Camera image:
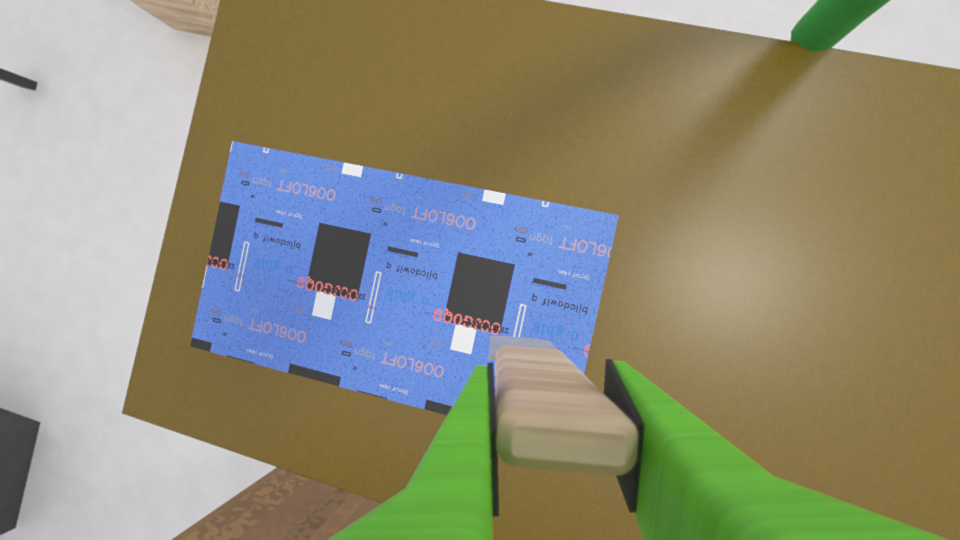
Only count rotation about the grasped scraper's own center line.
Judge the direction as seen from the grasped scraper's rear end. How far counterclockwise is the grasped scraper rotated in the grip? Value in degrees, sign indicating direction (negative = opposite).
-6
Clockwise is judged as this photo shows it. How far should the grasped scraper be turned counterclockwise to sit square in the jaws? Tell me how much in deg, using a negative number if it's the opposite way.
6
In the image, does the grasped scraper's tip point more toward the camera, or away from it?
Away
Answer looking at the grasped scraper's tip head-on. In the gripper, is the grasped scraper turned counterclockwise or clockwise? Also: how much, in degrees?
6° counterclockwise
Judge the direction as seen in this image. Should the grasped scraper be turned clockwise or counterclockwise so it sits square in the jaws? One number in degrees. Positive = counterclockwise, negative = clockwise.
6
